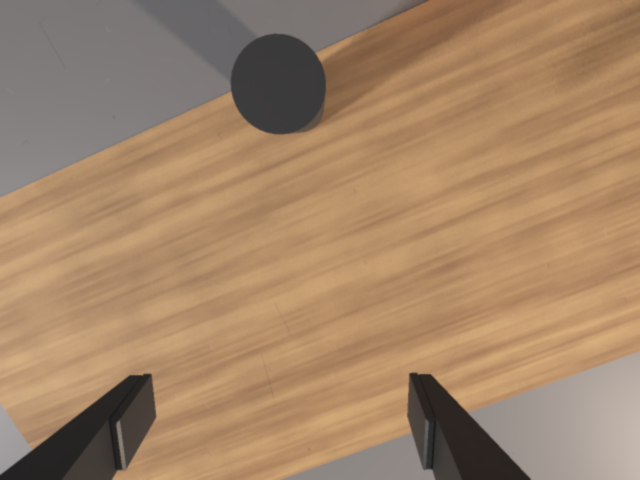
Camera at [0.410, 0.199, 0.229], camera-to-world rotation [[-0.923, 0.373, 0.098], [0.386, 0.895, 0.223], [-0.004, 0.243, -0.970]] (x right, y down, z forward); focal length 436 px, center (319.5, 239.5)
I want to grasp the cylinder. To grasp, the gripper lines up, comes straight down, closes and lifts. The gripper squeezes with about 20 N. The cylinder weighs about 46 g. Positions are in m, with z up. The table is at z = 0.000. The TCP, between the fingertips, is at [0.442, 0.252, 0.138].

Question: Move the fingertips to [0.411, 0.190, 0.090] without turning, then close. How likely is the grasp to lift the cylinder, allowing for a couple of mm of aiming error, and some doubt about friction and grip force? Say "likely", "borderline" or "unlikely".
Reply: likely

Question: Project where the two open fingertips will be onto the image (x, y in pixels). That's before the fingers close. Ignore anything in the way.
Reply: [209, 103] and [406, 102]
